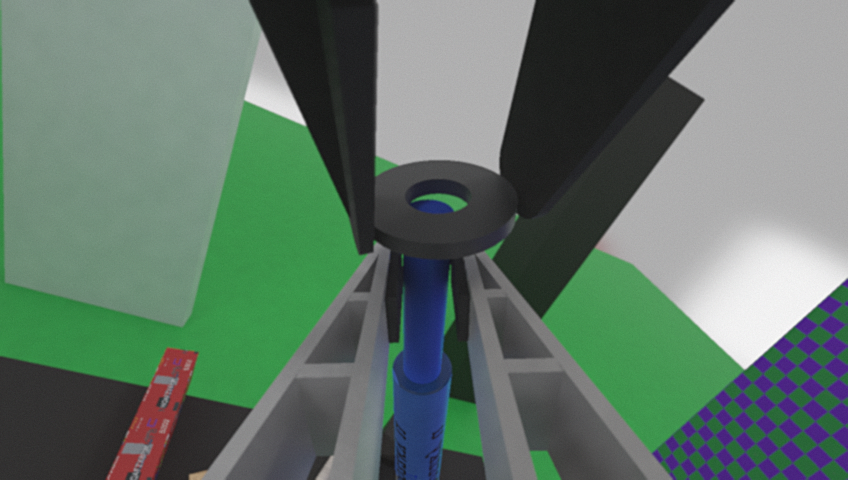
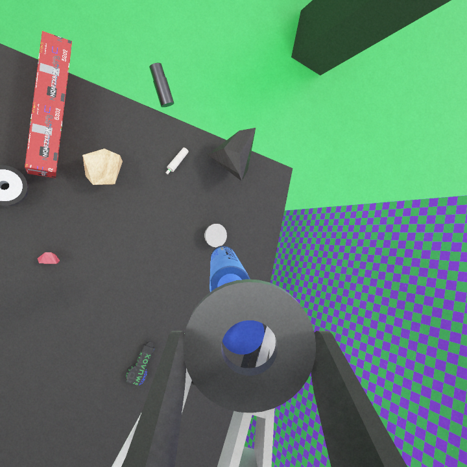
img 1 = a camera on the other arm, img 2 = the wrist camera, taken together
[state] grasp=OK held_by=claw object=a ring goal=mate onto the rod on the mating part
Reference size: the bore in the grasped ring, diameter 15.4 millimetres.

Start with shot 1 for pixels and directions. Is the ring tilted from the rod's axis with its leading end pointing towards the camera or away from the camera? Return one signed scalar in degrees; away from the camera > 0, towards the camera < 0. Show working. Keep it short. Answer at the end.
If it were straight, the ring would be seen about 58° from end-on
It's seen about 56° from end-on
Its rear end leans 58 - 56 = 2° towards the camera, so its leading end points away from the camera
=> +2

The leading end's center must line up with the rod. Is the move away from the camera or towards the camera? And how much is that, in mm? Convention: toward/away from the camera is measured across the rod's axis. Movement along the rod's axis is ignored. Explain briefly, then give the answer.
Shot 1: leading end at (438, 210), rod at (428, 212)
Shot 2: leading end at (248, 341), rod at (242, 333)
Let g be the gap along the axis, d the offset away from shot 1's camera, and s the offset to the right in shot 1
s ≈ 2.2 mm
In shot 1 it looks 0.5 mm out along the axis: 0.84 g + 0.54 d - 0.01 s = 0.5
In shot 2 it looks 2.8 mm out along the axis: 0.35 g - 0.77 d + 0.53 s = 2.8
Solving: g = 1.5 mm, d = -1.4 mm
=> Away, 1.4 mm

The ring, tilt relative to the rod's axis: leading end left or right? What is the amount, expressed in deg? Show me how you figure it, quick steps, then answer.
Leading end at (438, 210)
10 mm back along its center line: (438, 173)
If it were straight, that would be at (440, 172)
The difference has a component of 2.3 px left
At about 4.5 px/mm, that's 2.3 / 4.5 = 0.5 mm
Its rear end leans asin(0.5 / 10) = 3° that way, so its leading end points right
=> Right, 3°

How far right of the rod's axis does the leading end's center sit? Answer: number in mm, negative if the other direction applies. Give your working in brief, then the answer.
Leading end at (438, 210), rod at (428, 212)
Gap along the axis ≈ 1.5 mm
Pushed straight on, it lands at (437, 216)
Its miss has a component of 9.2 px right
Scale that way ≈ 4.13 px/mm
Offset = 9.2 / 4.13 = 2.2 mm
=> +2.2
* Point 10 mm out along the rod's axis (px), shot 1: (430, 175)
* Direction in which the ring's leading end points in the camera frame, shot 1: [0.02, 0.79, 0.61]
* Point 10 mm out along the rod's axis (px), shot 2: (246, 346)
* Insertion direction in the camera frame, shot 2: [-0.06, -0.04, 1.00]
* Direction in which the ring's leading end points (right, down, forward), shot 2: [0.00, -0.05, 1.00]
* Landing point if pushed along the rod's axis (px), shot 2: (248, 339)

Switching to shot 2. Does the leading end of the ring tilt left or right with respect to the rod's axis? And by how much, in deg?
Right, 3°

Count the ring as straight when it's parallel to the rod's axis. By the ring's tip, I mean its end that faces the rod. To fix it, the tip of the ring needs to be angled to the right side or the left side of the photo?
It needs to be angled to the left side.
